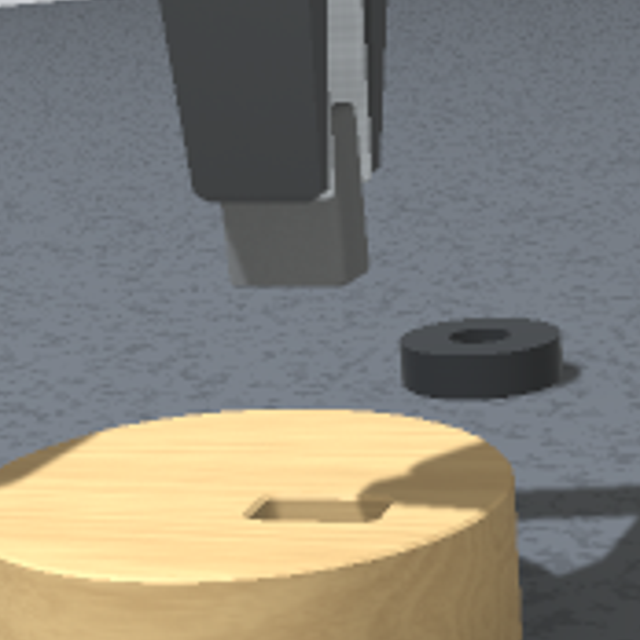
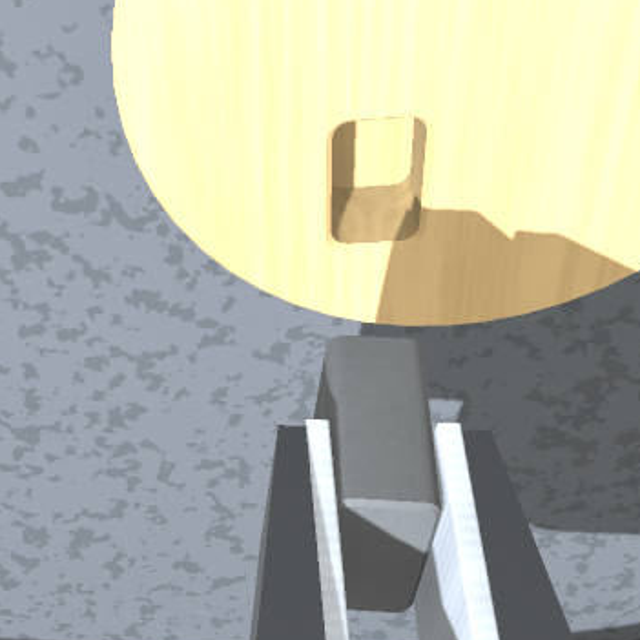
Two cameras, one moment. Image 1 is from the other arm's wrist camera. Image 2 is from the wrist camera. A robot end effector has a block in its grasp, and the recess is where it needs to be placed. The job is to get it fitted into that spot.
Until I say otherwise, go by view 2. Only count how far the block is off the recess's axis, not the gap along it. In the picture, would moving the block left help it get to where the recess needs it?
No

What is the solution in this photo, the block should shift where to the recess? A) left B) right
B

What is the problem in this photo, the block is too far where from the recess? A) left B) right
A

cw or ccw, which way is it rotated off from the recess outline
cw
